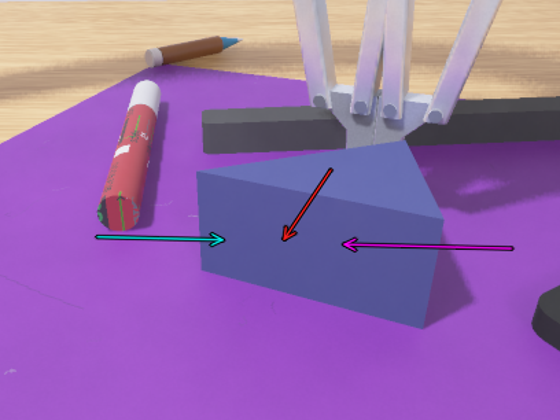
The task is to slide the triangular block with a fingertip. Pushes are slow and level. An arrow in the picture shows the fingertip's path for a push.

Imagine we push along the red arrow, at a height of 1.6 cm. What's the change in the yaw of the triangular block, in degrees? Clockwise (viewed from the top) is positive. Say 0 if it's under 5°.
-29
